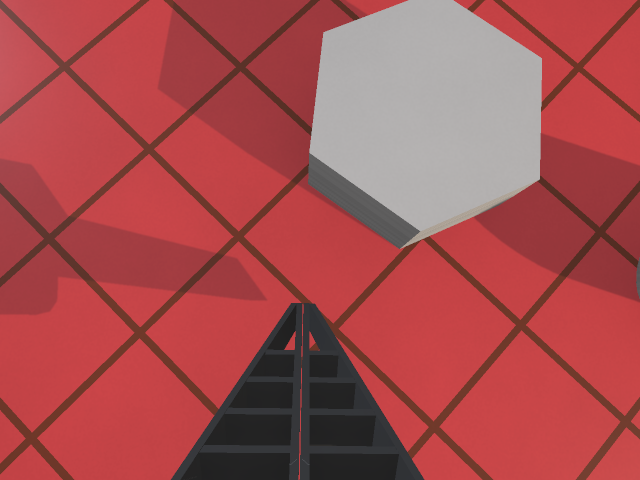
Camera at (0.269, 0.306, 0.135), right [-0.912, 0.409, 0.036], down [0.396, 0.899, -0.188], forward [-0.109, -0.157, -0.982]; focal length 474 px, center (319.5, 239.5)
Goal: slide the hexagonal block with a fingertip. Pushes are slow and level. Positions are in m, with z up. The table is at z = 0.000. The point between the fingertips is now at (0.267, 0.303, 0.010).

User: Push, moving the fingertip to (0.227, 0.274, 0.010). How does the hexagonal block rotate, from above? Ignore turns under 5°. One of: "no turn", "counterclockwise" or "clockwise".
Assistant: no turn

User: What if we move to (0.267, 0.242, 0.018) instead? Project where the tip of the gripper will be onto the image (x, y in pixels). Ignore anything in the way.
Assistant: (210, 103)
